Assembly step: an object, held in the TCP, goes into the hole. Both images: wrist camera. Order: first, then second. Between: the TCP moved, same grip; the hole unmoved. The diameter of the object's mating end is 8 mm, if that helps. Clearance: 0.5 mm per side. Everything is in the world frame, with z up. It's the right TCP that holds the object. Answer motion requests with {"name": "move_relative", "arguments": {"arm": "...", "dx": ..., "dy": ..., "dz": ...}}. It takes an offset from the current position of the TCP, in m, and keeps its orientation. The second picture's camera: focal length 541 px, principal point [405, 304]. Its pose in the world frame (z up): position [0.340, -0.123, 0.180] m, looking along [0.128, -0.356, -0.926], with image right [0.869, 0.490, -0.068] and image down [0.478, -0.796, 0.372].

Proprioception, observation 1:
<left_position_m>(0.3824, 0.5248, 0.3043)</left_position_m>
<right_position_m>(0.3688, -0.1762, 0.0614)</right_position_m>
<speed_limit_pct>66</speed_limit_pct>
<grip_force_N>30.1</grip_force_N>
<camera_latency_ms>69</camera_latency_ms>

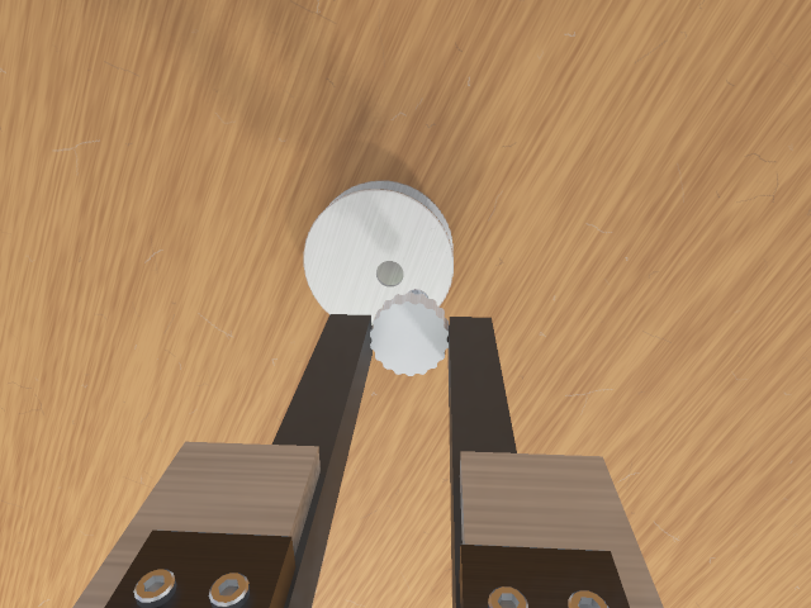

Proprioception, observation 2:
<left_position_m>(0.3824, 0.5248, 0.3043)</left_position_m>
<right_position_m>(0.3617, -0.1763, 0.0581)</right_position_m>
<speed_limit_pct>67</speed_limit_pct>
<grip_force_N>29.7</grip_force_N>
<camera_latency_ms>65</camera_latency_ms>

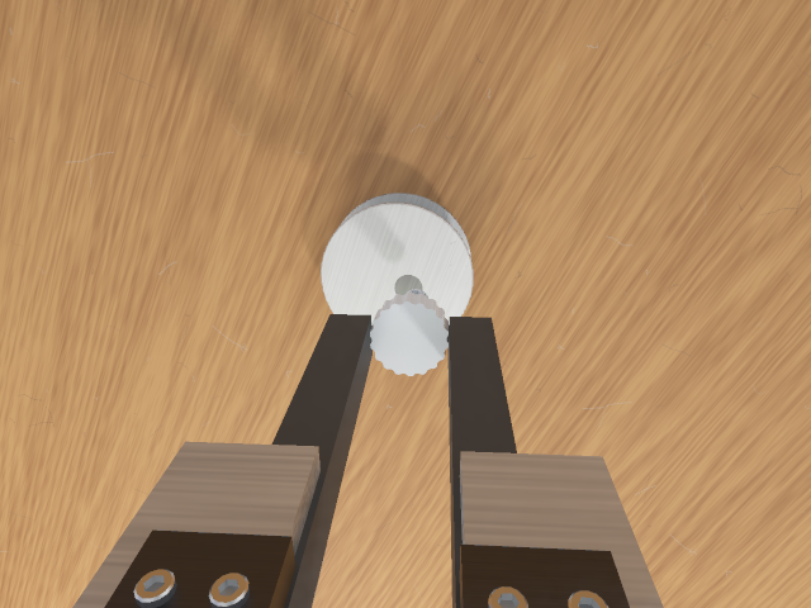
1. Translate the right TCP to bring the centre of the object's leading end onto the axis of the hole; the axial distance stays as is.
{"name": "move_relative", "arguments": {"arm": "right", "dx": -0.0022, "dy": -0.0028, "dz": 0.0000}}
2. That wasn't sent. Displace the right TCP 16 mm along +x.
{"name": "move_relative", "arguments": {"arm": "right", "dx": 0.0160, "dy": 0.0000, "dz": 0.0000}}
